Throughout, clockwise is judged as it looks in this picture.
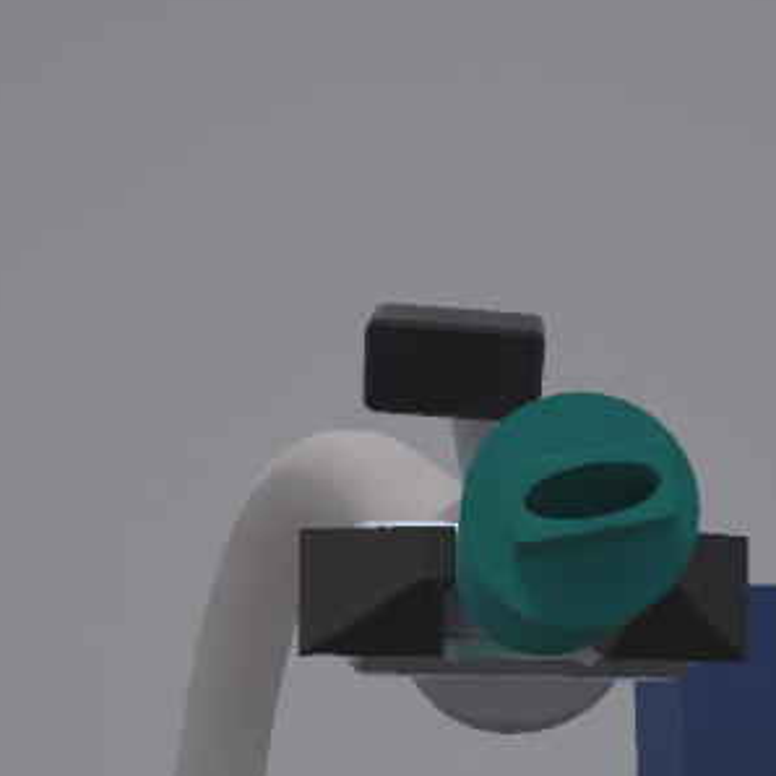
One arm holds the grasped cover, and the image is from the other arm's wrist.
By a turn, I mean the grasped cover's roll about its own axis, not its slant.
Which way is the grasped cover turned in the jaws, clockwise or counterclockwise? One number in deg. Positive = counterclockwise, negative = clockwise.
11
